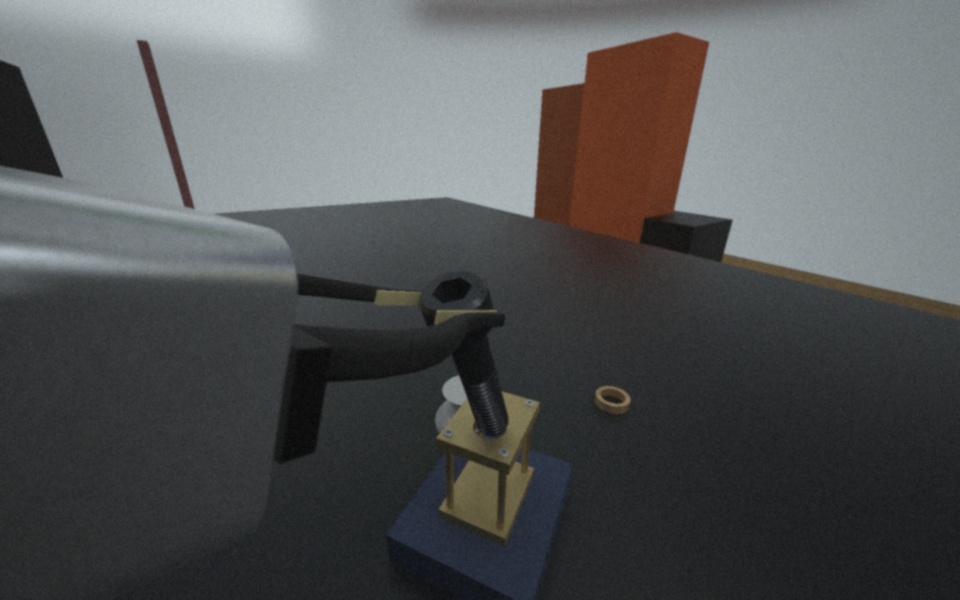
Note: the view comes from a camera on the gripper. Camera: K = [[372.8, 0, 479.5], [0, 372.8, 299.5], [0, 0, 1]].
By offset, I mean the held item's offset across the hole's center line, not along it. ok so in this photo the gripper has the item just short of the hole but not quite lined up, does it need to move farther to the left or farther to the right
farther to the left

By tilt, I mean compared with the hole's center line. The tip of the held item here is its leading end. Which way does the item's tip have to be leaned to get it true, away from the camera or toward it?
Toward

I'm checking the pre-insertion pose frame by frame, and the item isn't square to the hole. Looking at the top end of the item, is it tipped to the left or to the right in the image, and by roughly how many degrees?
To the left, about 11°
